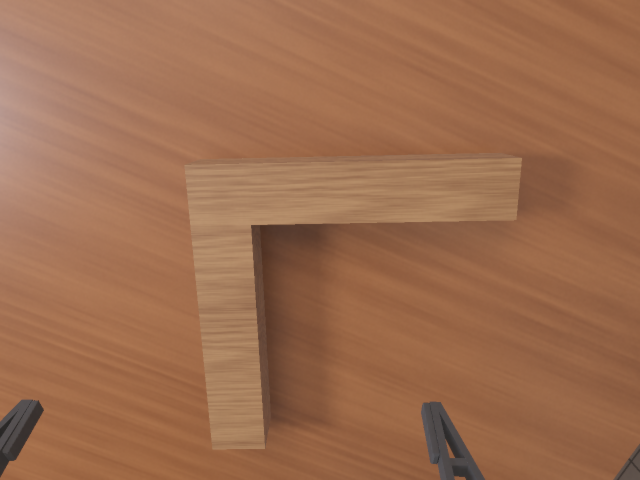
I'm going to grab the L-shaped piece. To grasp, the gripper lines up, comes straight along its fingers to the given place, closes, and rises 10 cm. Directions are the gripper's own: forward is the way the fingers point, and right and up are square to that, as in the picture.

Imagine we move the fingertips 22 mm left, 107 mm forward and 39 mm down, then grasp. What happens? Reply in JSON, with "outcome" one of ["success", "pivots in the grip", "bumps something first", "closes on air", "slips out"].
{"outcome": "success"}

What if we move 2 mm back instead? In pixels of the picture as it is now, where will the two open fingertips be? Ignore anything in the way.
(37, 412) and (423, 414)
